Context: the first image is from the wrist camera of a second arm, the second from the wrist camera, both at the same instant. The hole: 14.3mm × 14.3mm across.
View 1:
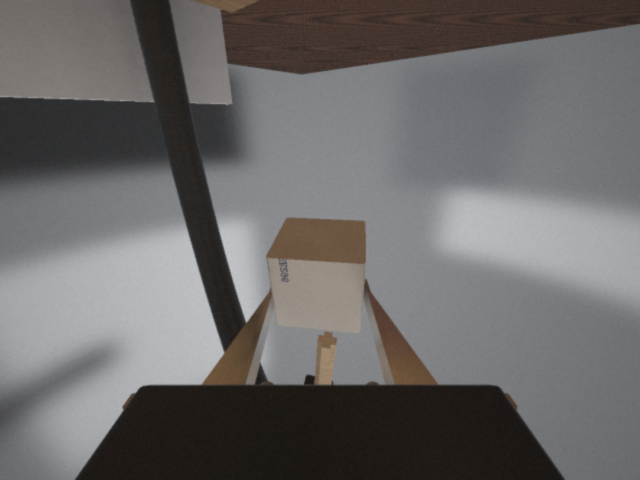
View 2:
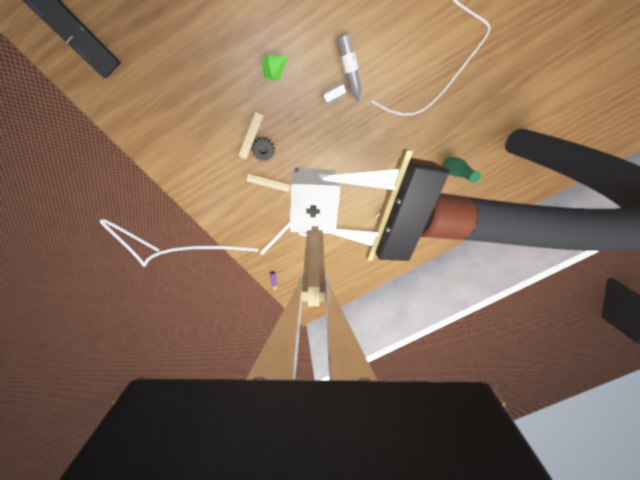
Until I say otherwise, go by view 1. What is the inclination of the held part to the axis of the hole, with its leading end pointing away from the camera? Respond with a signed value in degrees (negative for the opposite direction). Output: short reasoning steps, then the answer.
Leading end at [327, 339]
50 mm back along its center line: [323, 376]
If it were straight, that would be at [327, 378]
The difference has a component of 2.5 px away from the camera
At about 1.14 px/mm, that's 2.5 / 1.14 = 2.2 mm
Its back end leans asin(2.2 / 50) = 3° that way, so its leading end points toward the camera
Answer: -3
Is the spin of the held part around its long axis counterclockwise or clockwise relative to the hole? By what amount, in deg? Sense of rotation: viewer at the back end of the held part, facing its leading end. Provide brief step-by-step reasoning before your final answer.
Across its leading end, its midline runs from [318, 338] to [336, 341]
Matched to the hole, that would run from [317, 338] to [336, 341]
So it's rolled about 2° counterclockwise
Answer: Counterclockwise, 2 deg
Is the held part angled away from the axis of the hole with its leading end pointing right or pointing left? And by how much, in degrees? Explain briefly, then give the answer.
Leading end at [327, 339]
50 mm back along its center line: [323, 376]
If it were straight, that would be at [327, 378]
The difference has a component of 4.1 px left
At about 1.19 px/mm, that's 4.1 / 1.19 = 3.4 mm
Its back end leans asin(3.4 / 50) = 4° that way, so its leading end points right
Answer: Right, 4 deg
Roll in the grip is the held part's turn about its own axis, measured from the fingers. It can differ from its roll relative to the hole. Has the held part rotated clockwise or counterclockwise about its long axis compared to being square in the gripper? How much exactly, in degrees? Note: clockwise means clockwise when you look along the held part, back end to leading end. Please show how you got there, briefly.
Across its leading end, its midline runs from [318, 338] to [336, 341]
Square in the fingers, that would run from [318, 338] to [336, 341]
So it's rolled about 0°
Answer: 0 deg
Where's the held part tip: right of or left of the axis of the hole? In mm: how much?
Right, 1.6 mm
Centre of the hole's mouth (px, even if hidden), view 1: [324, 301]
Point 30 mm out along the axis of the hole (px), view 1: [325, 331]
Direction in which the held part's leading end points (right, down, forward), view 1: [0.05, -0.83, -0.56]
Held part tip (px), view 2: [314, 232]
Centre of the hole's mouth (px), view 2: [313, 211]
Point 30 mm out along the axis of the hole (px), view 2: [313, 226]
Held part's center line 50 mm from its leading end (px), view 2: [314, 264]
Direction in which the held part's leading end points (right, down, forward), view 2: [-0.01, -0.47, 0.88]
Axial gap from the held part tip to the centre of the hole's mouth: 37.7 mm
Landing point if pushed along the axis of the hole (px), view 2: [314, 213]
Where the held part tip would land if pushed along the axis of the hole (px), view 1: [326, 302]
